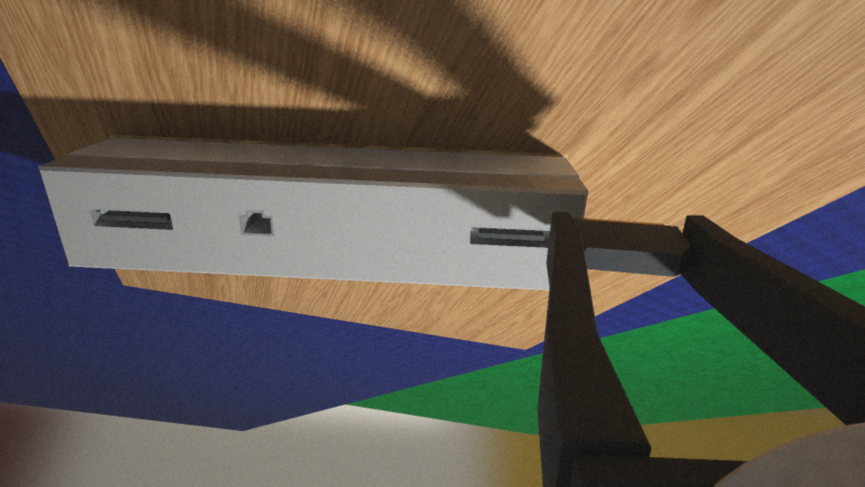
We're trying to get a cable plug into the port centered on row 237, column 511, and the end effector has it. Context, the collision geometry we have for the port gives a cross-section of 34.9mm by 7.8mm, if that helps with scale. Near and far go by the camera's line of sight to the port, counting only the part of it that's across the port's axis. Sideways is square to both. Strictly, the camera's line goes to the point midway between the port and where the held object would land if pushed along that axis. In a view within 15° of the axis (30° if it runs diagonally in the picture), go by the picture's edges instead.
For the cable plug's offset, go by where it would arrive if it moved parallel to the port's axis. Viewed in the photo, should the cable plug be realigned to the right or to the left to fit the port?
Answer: Left
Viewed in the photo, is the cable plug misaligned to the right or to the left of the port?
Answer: Right
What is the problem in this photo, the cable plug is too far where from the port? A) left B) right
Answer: B
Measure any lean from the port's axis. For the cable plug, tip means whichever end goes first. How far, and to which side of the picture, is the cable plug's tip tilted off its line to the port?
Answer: 7° to the right
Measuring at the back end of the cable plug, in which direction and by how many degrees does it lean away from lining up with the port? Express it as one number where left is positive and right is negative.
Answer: +7°
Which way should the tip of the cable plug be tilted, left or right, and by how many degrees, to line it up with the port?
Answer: Left, 7 degrees
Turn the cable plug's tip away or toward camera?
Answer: toward
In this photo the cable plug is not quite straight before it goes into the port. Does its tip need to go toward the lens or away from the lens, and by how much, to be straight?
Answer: Toward the lens, 4°
